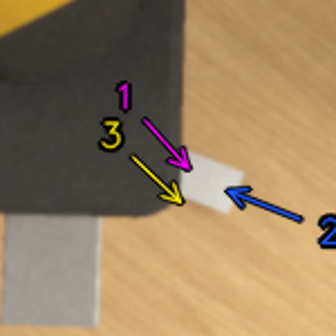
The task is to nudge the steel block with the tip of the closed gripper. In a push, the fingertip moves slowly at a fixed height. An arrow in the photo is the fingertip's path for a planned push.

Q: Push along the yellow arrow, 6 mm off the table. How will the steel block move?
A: It slides, and turns counterclockwise by about 40° (seen from above).
